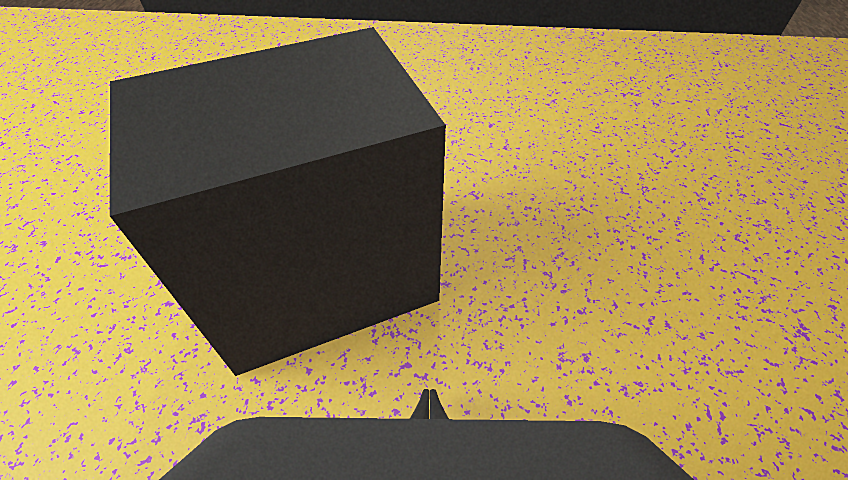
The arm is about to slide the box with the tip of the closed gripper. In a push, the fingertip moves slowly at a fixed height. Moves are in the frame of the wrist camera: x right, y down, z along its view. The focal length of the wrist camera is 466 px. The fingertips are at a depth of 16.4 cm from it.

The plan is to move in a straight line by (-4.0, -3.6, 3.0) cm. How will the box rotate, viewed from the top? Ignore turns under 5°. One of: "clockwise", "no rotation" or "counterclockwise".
no rotation

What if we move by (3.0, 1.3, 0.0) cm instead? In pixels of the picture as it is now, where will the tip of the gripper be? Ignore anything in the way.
(515, 432)
